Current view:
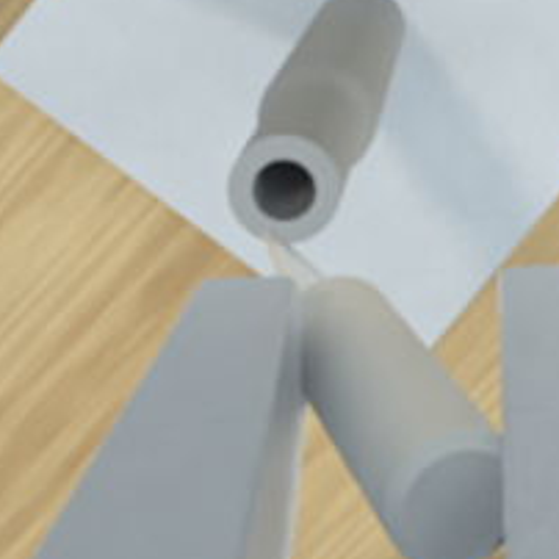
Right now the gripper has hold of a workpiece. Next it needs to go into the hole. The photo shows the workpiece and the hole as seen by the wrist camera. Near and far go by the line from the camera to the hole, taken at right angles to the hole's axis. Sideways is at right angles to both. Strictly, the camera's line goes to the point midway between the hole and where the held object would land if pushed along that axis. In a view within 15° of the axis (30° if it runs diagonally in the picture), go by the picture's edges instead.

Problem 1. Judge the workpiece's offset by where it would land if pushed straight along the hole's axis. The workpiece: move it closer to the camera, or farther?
Closer
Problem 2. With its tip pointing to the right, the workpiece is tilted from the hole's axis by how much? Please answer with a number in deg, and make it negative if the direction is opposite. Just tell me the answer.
-17
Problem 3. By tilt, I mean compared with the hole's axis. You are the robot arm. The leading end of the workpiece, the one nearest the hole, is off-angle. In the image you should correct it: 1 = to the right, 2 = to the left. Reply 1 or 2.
1
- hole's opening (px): [284, 190]
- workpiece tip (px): [268, 235]
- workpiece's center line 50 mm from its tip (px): [403, 426]
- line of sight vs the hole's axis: 16°
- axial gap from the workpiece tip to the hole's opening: 13.6 mm
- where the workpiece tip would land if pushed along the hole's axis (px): [284, 200]
